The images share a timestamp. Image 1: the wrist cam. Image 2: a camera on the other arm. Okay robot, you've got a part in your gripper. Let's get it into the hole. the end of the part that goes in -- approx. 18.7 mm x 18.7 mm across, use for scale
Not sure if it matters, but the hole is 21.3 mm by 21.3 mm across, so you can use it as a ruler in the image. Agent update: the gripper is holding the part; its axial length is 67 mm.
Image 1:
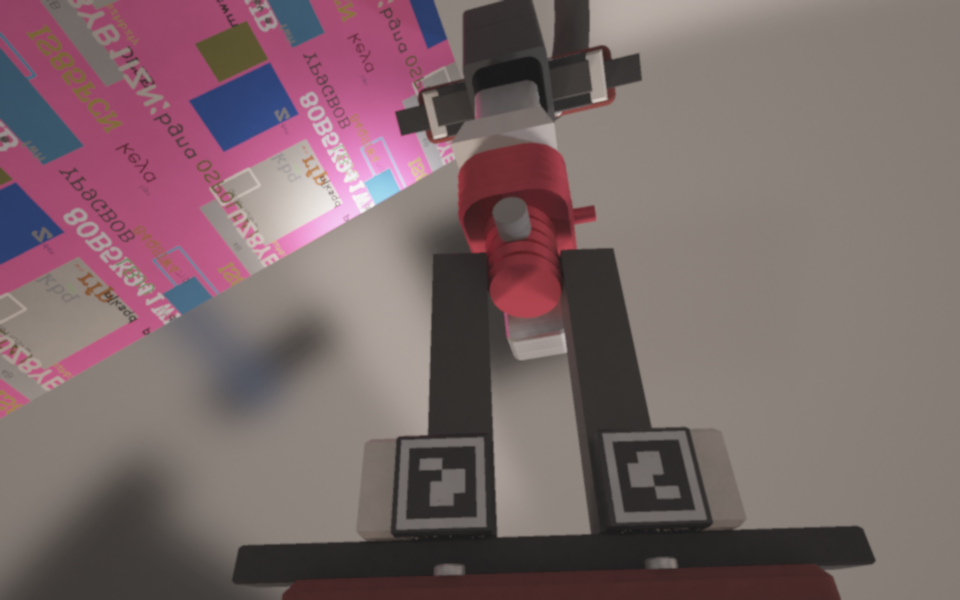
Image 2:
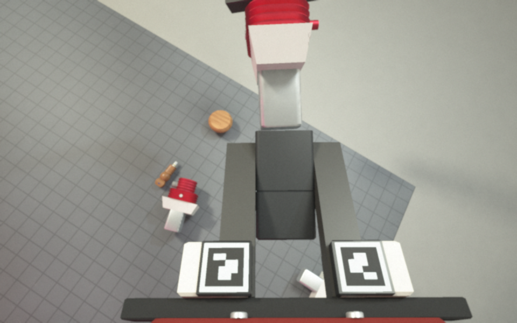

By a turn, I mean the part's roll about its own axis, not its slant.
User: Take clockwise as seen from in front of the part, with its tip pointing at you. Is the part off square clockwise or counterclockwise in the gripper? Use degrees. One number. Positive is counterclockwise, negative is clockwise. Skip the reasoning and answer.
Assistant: -12
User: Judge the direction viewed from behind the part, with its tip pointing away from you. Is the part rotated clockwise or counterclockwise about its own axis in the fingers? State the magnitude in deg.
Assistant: 12 deg counterclockwise
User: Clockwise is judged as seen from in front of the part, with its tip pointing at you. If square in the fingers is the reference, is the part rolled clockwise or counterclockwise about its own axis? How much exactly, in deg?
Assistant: 12 deg clockwise
